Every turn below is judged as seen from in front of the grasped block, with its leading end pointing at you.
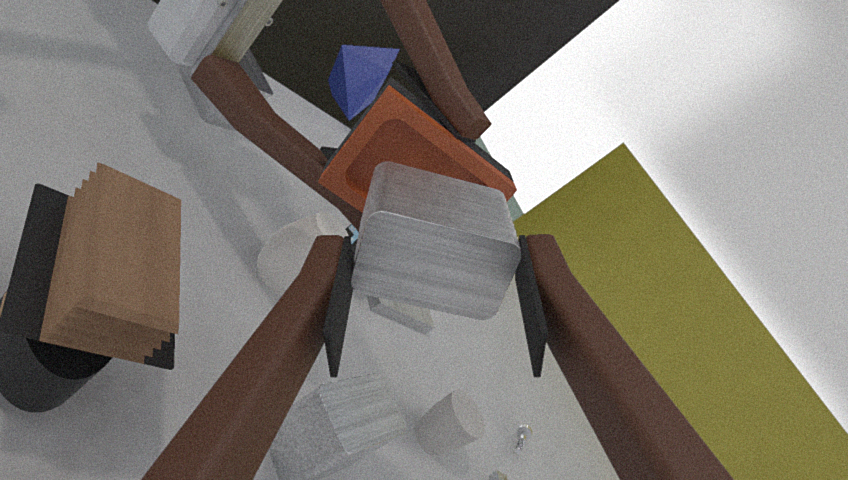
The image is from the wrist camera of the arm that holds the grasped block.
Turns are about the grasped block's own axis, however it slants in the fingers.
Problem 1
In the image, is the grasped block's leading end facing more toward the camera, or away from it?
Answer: away
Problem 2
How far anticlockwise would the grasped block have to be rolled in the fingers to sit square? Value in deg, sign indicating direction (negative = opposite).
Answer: -17
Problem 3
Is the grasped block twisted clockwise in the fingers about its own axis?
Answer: no
